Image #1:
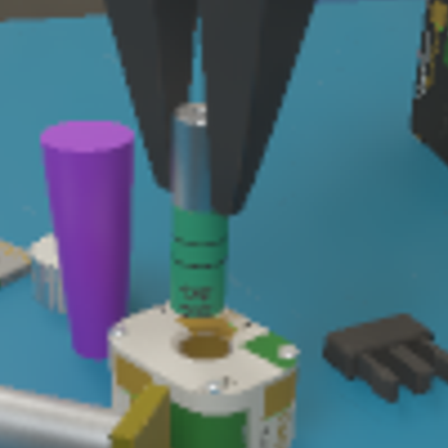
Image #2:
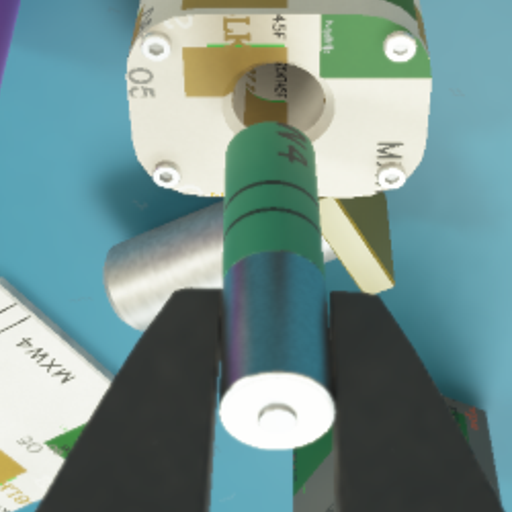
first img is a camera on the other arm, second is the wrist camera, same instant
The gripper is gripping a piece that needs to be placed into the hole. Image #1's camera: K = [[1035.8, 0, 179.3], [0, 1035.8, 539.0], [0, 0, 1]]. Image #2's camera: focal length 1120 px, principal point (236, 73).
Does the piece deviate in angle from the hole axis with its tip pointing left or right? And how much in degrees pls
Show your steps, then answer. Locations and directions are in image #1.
Tip at (197, 306)
50 mm back along its center line: (204, 112)
If it were straight, that would be at (198, 110)
The difference has a component of 5.6 px right
At about 4.31 px/mm, that's 5.6 / 4.31 = 1.3 mm
Its back end leans asin(1.3 / 50) = 1° that way, so its tip points left
=> Left, 1 degree
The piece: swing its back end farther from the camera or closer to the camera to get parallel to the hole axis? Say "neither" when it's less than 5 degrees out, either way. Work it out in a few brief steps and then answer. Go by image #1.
If it were straight, the piece would be seen about 63° from end-on
It's seen about 62° from end-on
Its back end leans 63 - 62 = 1° closer to the camera, so its tip points farther from the camera
=> neither
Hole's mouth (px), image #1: (204, 342)
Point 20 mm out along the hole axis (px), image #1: (205, 273)
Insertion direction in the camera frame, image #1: [0.00, 0.77, 0.64]
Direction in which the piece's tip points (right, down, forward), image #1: [-0.02, 0.75, 0.66]
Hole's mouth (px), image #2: (278, 107)
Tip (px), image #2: (270, 156)
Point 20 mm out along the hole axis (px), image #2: (276, 185)
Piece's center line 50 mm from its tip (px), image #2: (277, 414)
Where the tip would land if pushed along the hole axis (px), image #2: (271, 115)
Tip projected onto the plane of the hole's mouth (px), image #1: (197, 343)
